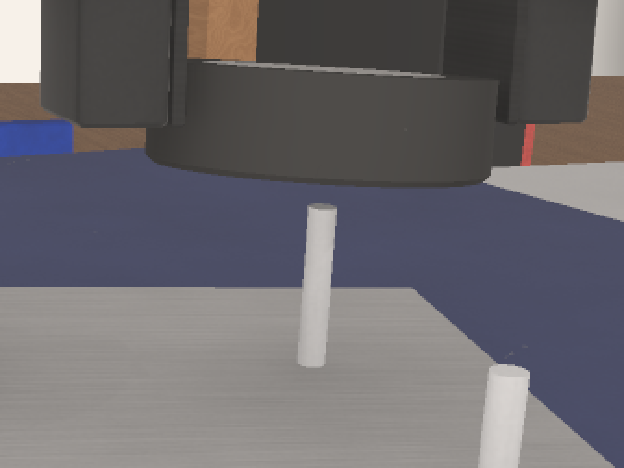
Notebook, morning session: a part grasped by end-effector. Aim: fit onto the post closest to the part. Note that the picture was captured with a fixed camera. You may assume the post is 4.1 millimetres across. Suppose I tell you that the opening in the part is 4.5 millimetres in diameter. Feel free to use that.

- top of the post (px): [322, 206]
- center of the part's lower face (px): [317, 168]
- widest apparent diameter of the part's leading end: 345 px
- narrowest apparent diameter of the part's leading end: 29 px
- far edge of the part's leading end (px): [318, 156]
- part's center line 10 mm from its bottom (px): [322, 94]
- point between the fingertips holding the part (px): [323, 116]
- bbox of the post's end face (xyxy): [308, 203, 336, 210]
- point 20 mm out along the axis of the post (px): [333, 68]
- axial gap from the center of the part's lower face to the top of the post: 8 mm
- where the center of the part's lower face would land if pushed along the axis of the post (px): [313, 224]
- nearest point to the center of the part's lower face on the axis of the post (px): [326, 153]
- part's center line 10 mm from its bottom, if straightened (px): [322, 95]

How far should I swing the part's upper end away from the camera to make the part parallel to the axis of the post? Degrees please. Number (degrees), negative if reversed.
-6

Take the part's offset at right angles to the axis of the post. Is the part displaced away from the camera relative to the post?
No

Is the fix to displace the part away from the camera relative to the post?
Yes
